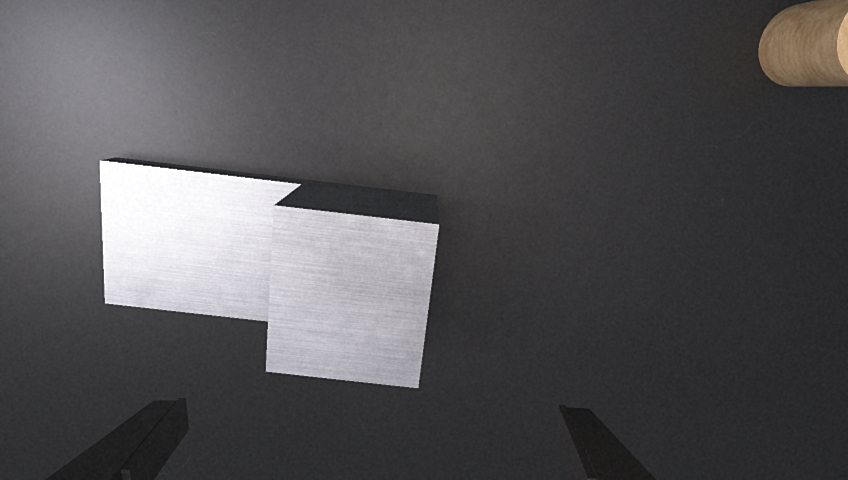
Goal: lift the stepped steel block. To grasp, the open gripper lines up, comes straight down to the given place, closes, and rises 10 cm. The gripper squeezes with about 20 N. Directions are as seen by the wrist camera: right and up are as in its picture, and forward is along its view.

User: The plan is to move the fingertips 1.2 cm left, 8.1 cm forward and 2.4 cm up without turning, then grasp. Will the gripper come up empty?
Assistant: No
